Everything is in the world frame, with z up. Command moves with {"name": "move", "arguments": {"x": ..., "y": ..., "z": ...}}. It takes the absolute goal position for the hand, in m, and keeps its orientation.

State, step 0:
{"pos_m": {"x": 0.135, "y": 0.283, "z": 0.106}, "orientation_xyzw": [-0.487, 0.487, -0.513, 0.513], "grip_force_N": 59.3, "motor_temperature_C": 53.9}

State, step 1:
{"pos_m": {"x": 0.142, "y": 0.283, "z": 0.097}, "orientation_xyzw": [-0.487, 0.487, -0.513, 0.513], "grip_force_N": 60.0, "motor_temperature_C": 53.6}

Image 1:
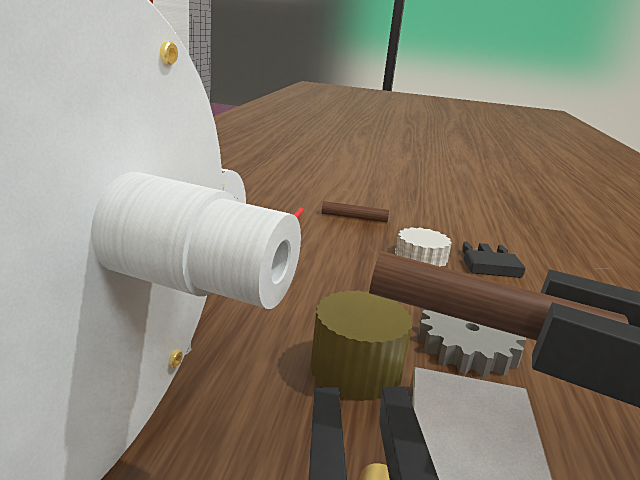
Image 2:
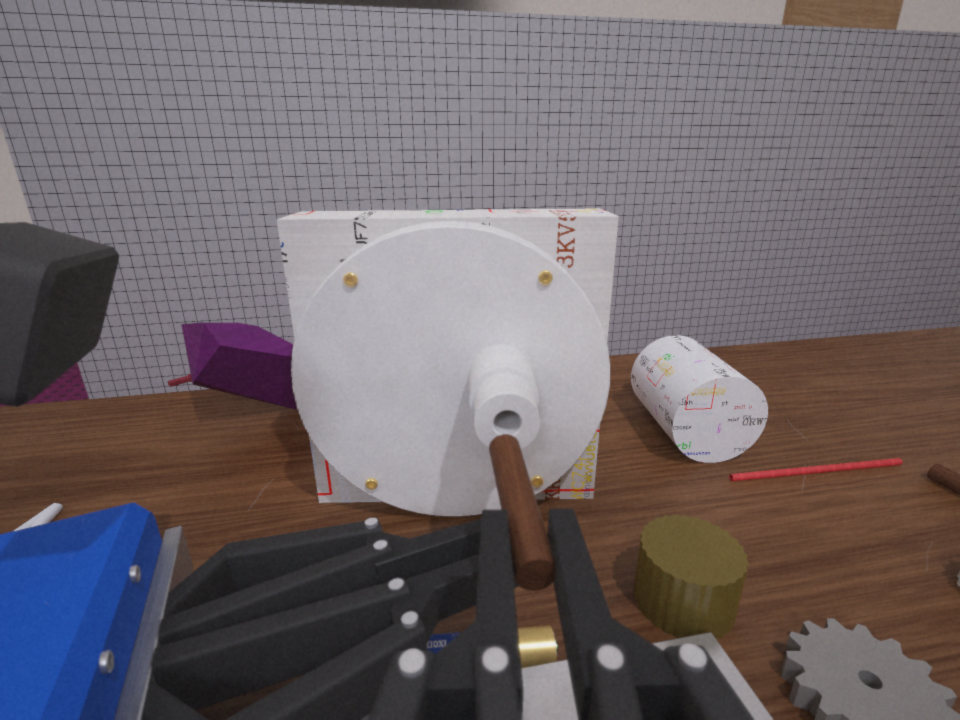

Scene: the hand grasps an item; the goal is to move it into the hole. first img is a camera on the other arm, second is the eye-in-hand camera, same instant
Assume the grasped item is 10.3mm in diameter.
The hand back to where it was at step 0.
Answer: {"name": "move", "arguments": {"x": 0.135, "y": 0.283, "z": 0.106}}

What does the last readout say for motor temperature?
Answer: 53.6 C
